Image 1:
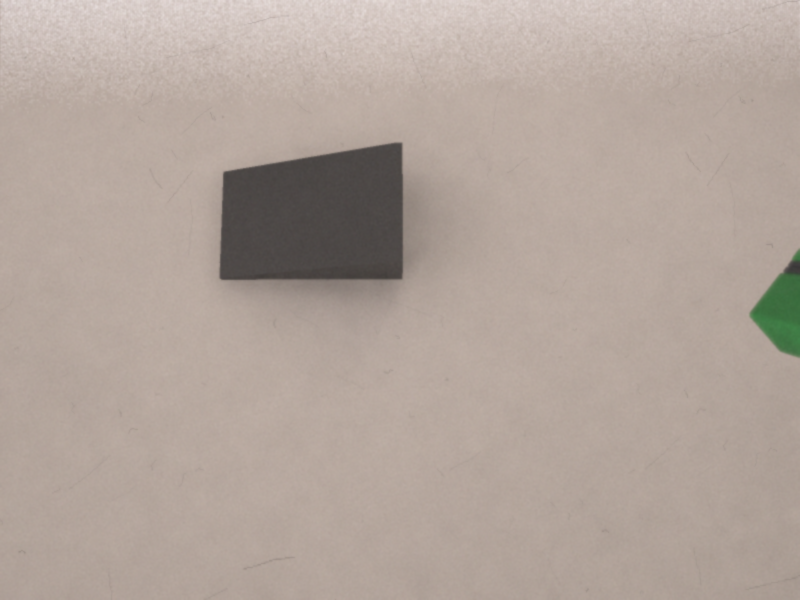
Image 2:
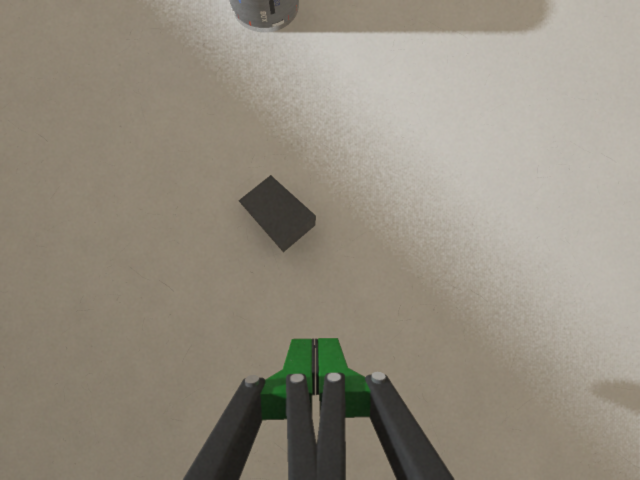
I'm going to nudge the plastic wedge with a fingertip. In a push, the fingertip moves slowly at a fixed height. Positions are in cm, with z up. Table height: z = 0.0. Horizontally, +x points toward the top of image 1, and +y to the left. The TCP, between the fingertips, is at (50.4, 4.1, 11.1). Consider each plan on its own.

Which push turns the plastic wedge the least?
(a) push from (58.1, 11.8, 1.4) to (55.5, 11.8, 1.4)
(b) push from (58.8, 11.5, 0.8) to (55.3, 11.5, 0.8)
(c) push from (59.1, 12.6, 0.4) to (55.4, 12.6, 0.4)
(c)
